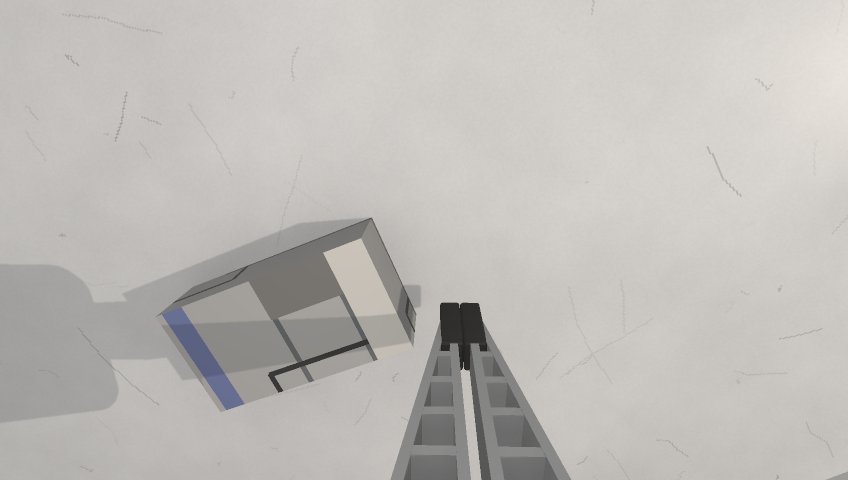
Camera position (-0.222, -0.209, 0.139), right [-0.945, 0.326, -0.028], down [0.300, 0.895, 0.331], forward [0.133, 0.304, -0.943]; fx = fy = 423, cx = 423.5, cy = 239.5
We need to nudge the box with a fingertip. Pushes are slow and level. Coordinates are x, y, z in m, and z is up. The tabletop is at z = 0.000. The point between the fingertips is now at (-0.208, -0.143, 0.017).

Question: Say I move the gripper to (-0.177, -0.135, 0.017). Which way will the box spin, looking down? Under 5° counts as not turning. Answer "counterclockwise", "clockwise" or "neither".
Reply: clockwise
